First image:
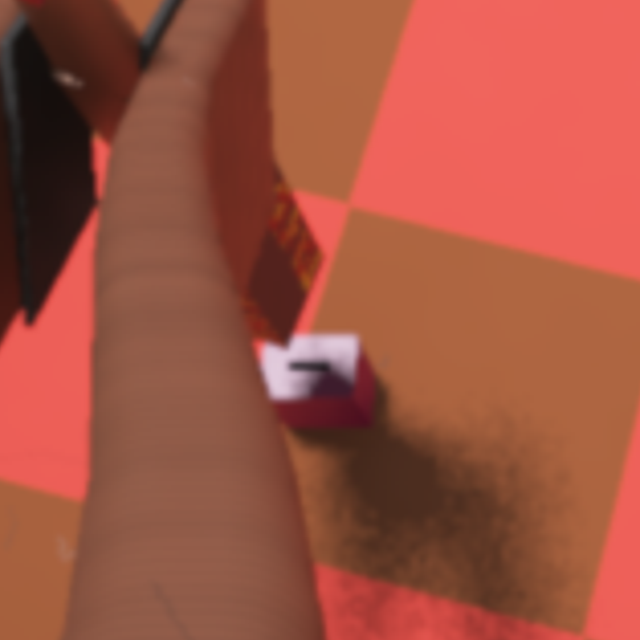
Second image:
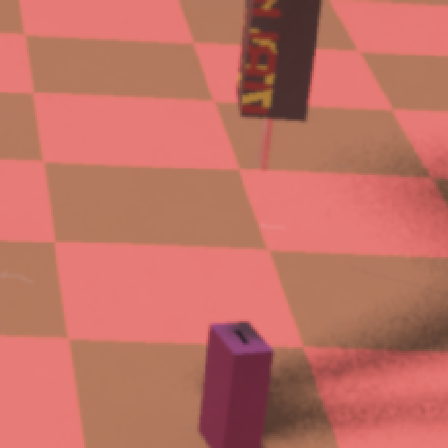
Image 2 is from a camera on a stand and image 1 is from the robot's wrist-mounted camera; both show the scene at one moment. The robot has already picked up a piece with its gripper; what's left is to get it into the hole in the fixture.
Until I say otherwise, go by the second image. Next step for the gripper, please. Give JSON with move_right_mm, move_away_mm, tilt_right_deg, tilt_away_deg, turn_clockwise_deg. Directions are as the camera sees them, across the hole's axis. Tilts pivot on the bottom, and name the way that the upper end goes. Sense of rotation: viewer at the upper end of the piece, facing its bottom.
{"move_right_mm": 0.0, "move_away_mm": 0.0, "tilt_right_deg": 0, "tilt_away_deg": 0, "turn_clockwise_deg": -18}
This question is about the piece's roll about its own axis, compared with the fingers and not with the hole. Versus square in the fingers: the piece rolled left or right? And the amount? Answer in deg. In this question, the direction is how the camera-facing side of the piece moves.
18° left
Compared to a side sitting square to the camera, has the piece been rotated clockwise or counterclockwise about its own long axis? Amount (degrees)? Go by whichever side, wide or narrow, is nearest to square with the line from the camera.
Can't tell exactly from this view: somewhere between 6° clockwise and 23° counterclockwise. I'd look again from closer, or from another side.
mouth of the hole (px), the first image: (308, 366)
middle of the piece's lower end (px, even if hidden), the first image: (269, 307)
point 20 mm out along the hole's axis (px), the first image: (275, 316)
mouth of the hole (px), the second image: (241, 337)
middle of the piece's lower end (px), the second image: (262, 165)
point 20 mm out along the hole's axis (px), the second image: (260, 189)
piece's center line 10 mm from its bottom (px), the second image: (272, 86)
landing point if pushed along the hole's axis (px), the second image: (241, 337)
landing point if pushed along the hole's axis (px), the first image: (308, 366)
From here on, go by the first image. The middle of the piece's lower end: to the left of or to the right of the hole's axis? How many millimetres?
0.0 mm
